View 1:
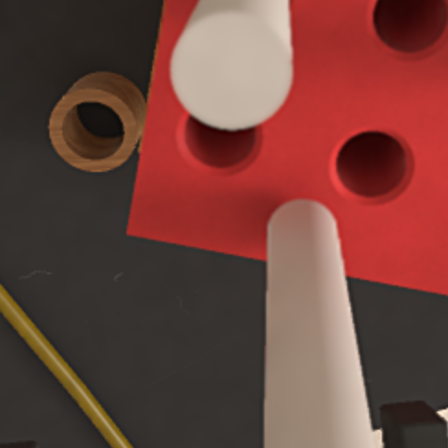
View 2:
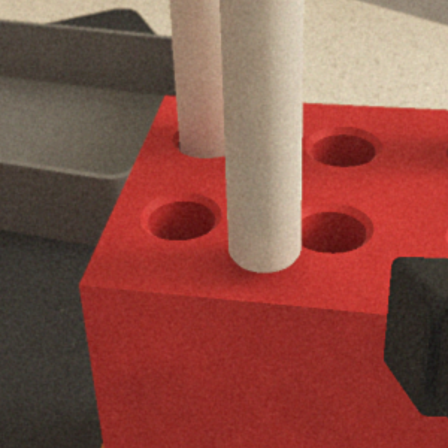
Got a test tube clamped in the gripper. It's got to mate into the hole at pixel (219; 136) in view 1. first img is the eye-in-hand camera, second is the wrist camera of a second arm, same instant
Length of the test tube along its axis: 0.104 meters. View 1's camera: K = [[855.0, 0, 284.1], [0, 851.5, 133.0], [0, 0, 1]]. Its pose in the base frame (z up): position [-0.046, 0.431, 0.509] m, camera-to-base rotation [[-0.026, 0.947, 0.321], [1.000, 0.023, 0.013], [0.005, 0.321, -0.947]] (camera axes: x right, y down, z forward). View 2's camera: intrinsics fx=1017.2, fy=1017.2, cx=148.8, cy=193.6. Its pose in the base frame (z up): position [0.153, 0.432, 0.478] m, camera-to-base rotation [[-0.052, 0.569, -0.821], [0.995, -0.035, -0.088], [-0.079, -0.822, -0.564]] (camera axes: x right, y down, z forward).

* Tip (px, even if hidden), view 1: (301, 228)
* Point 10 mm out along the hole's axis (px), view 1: (215, 156)
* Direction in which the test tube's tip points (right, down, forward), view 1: [-0.01, -0.30, 0.95]
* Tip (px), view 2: (264, 252)
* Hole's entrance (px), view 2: (180, 215)
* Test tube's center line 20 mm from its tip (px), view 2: (263, 149)
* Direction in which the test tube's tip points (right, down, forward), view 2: [0.07, 0.84, 0.54]
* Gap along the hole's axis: 3 mm
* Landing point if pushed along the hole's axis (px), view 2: (264, 267)
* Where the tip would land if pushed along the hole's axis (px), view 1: (301, 221)

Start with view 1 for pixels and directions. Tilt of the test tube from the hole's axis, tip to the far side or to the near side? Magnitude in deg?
1° to the far side

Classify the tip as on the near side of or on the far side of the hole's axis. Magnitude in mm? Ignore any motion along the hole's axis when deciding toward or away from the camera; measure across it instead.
15 mm to the far side

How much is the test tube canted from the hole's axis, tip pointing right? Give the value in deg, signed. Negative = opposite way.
0

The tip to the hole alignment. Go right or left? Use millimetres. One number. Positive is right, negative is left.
-15

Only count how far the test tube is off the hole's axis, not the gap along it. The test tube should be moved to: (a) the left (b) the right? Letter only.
a

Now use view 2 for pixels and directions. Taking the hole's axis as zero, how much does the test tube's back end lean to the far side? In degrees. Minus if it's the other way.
1

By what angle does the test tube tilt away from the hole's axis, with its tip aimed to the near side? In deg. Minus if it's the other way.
1
